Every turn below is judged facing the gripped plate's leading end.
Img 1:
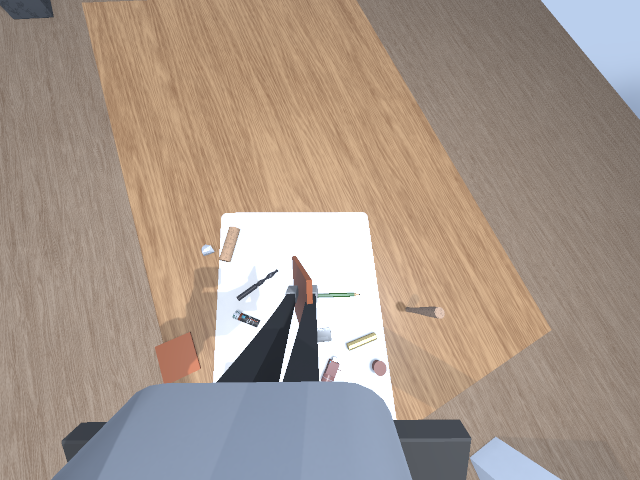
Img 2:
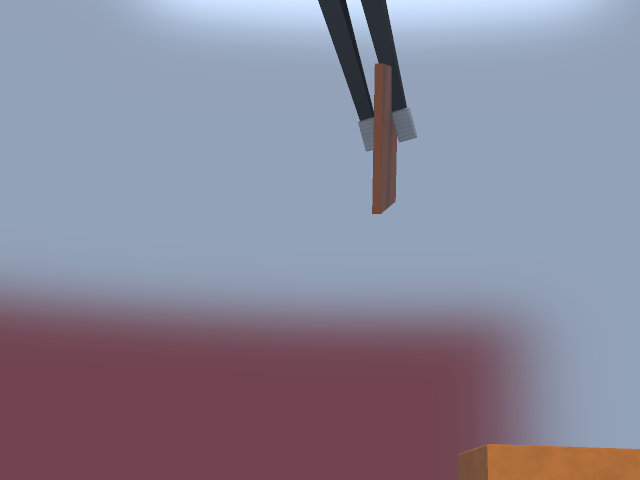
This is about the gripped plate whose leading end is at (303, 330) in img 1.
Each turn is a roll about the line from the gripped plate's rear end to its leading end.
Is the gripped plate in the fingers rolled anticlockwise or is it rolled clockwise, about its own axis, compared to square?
clockwise
